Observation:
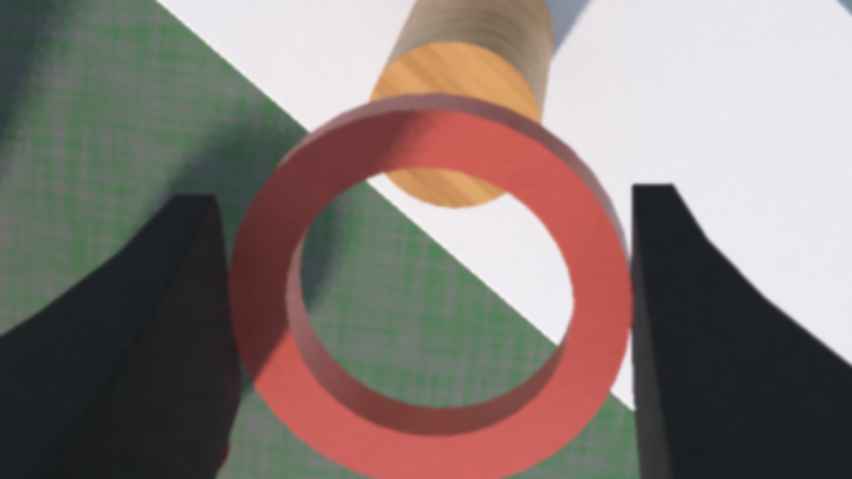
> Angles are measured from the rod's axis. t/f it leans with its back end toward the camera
true

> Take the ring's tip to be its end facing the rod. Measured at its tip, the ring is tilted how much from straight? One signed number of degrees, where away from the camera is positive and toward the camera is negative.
+4°

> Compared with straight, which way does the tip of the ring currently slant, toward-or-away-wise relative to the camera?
Away from the camera

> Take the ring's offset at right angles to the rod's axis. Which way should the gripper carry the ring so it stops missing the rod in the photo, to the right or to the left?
It should carry it to the left.
